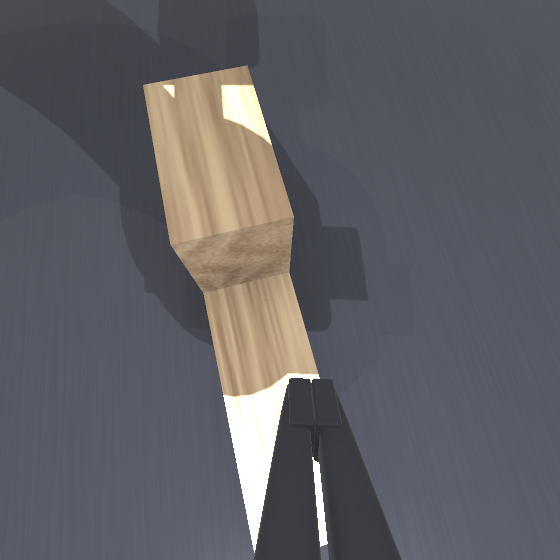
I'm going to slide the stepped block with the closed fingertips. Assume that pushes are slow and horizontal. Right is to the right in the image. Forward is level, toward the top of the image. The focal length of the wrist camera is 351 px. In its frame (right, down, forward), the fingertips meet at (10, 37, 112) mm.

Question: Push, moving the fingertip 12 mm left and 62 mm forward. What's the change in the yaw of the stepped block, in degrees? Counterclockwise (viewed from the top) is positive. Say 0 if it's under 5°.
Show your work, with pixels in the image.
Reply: The push goes from (309, 395) to (273, 222).
In the image, it goes mostly up.
The center of mass is at (240, 258). Projected to the push's height, it's at (238, 249).
The push's line passes right of the center of mass.
Pushing up, right of the center of mass, turns it counterclockwise.
Answer: 7

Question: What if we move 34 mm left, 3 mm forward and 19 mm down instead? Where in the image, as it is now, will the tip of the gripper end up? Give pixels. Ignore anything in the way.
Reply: (213, 388)

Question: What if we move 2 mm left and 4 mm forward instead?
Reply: (304, 381)
